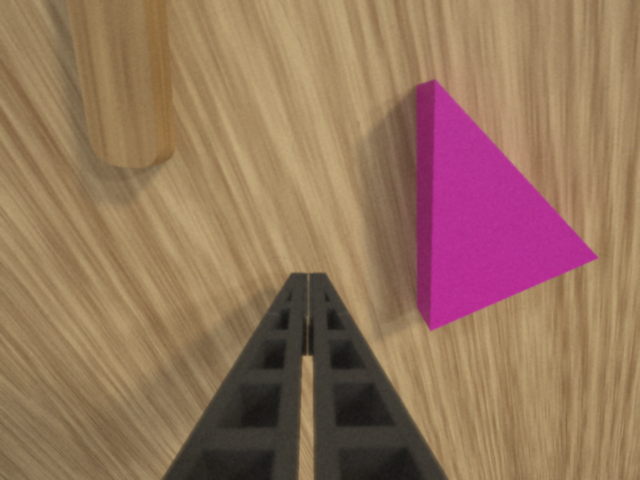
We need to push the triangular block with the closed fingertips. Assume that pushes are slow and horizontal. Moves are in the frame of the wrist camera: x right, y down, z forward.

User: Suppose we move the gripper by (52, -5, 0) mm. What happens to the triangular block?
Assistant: It slides, and turns counterclockwise by about 20° (seen from above).

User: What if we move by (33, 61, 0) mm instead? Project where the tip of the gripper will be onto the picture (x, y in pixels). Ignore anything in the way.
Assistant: (403, 461)

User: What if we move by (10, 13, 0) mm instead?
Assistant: (335, 326)

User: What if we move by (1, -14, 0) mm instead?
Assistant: (311, 249)

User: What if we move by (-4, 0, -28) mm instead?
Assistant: (287, 307)
